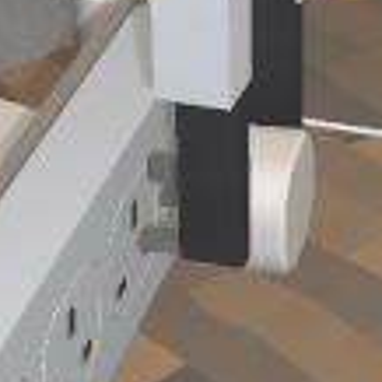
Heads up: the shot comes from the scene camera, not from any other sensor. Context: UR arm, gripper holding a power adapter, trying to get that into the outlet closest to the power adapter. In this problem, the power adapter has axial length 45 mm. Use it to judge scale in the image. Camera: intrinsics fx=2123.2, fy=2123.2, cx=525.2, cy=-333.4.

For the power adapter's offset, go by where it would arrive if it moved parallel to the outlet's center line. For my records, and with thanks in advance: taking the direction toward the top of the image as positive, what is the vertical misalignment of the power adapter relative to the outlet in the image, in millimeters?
+14 mm
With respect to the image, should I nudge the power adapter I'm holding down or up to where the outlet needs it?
down
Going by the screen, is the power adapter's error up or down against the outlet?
The error is up on the screen.
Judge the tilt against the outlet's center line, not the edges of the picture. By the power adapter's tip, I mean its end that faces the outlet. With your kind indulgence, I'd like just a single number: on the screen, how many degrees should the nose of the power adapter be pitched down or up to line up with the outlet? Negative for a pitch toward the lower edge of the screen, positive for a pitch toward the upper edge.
+2°
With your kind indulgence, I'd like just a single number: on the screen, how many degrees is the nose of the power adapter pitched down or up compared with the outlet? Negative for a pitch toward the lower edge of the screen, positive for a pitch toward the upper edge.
-2°
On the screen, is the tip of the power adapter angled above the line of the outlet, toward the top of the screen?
No
